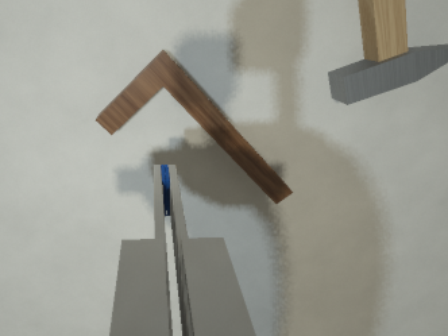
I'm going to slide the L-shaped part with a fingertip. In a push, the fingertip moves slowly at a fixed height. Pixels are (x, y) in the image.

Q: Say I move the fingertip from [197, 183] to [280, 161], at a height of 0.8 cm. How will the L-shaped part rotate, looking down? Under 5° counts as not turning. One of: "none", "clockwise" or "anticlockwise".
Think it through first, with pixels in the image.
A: In the image, it goes mostly right.
The center of mass is at [199, 124].
The push's line passes below the center of mass.
Pushing right, below the center of mass, turns it counterclockwise.
Answer: anticlockwise
